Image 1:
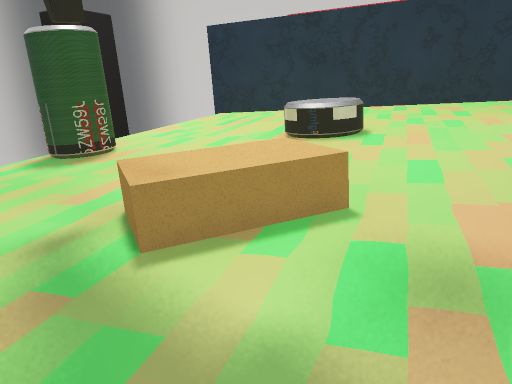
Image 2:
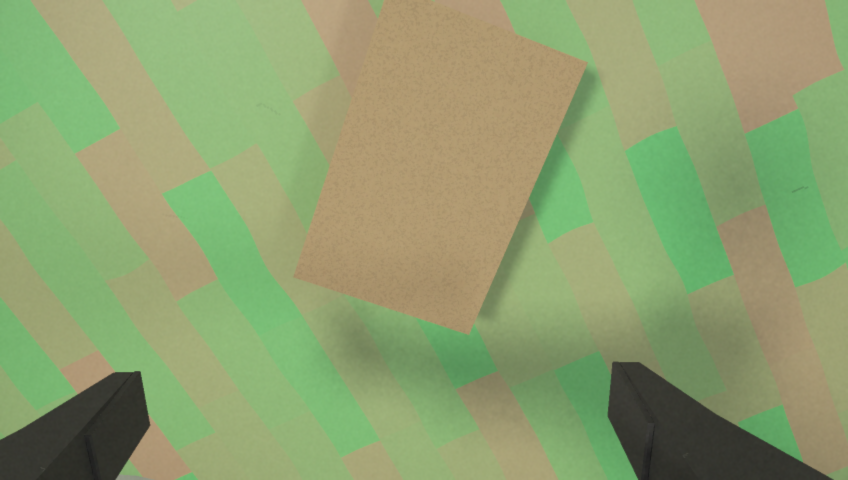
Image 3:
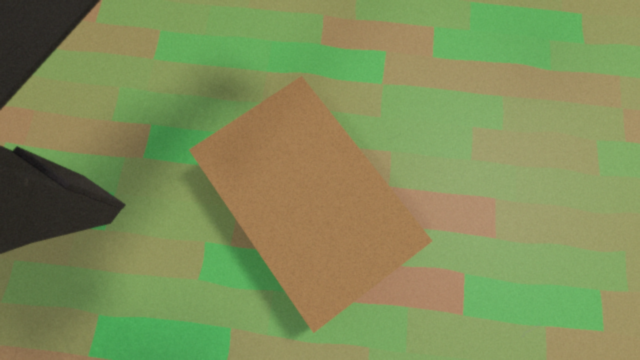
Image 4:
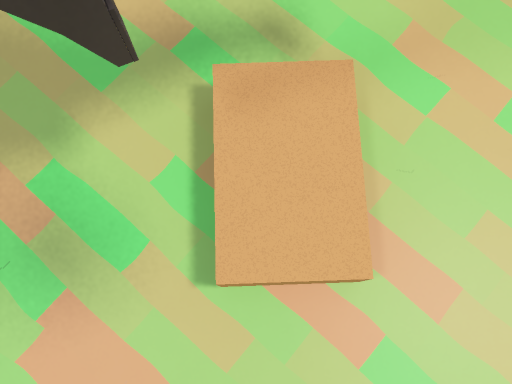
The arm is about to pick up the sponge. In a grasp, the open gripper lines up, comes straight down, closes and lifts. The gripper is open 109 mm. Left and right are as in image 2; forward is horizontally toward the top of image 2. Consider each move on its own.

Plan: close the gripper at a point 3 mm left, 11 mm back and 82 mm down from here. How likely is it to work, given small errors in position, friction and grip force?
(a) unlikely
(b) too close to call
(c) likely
a

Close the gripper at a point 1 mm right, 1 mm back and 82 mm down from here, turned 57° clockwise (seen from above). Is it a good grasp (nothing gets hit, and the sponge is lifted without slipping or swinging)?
No.

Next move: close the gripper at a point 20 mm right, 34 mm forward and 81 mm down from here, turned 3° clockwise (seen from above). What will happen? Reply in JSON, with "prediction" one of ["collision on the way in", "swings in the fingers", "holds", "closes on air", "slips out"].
{"prediction": "holds"}

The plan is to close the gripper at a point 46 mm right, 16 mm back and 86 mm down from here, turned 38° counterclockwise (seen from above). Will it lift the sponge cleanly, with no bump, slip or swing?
No.
